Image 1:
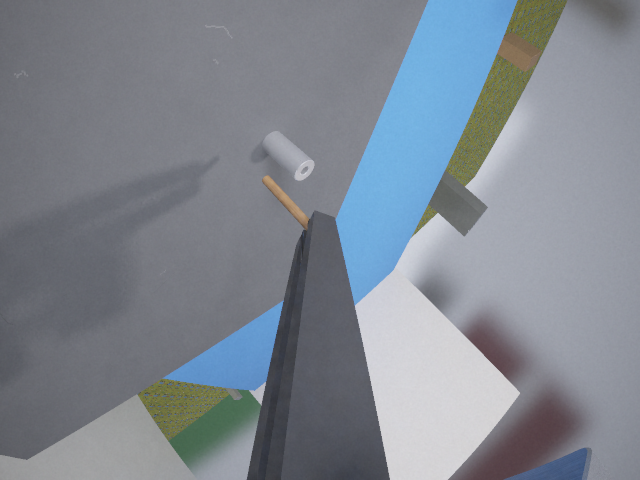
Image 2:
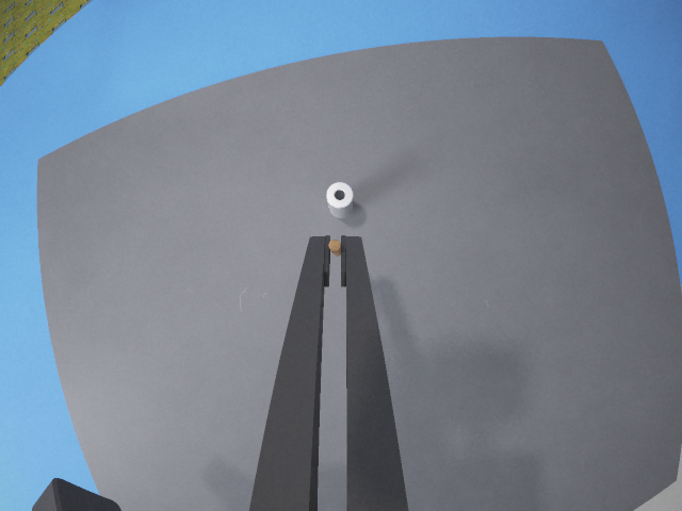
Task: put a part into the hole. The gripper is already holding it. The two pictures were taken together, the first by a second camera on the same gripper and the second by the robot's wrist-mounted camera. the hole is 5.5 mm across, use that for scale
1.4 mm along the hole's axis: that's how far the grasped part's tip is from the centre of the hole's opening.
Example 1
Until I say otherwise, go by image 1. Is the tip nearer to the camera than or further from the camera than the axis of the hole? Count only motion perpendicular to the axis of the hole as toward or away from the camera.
Nearer
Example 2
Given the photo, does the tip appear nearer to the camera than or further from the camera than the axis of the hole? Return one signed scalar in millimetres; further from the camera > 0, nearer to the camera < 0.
-25
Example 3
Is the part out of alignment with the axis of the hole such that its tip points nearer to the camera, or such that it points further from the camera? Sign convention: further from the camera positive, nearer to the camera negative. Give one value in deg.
1
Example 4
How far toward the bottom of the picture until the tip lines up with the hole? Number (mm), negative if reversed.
-17
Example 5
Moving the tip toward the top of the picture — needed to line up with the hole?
Yes
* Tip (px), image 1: [265, 178]
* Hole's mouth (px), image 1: [305, 170]
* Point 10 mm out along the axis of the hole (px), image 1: [317, 181]
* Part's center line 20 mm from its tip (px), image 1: [290, 205]
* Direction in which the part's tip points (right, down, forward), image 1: [-0.64, -0.69, 0.34]
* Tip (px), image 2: [337, 252]
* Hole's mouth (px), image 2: [339, 194]
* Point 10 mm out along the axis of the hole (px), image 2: [339, 189]
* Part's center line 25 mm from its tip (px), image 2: [336, 249]
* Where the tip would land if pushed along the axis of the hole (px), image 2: [337, 252]
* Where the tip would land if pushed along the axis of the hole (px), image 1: [263, 177]
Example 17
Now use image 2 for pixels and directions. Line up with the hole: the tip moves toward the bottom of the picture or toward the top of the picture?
Up
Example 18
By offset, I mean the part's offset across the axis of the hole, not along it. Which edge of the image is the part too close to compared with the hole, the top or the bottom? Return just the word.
bottom
